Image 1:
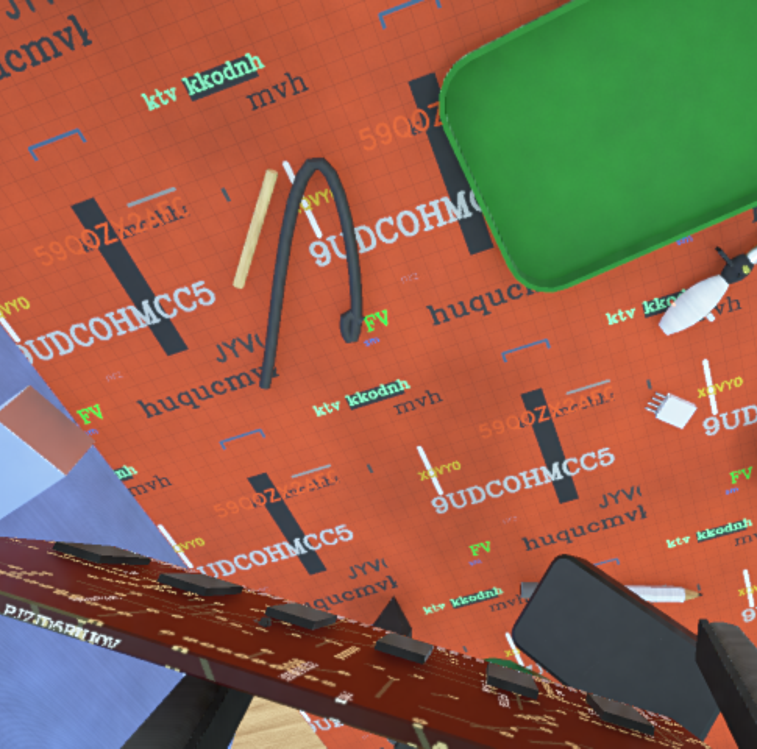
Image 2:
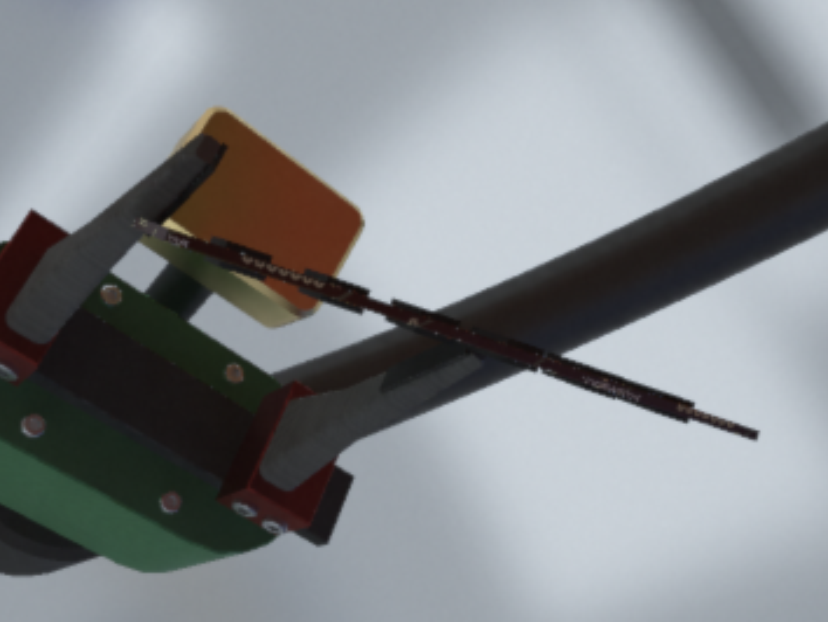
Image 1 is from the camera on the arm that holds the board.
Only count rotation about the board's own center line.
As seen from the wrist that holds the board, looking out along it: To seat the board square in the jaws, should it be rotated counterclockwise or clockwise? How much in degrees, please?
16 deg counterclockwise

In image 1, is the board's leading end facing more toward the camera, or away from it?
away
